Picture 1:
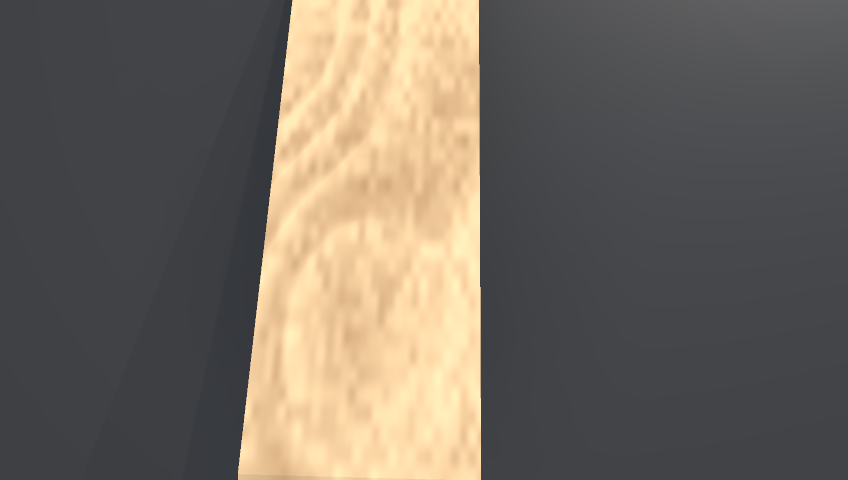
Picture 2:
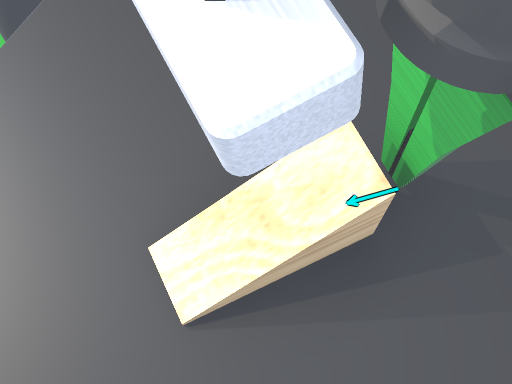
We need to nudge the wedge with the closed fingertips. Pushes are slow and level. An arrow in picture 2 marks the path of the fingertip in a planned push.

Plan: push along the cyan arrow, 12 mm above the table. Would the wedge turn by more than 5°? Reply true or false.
false
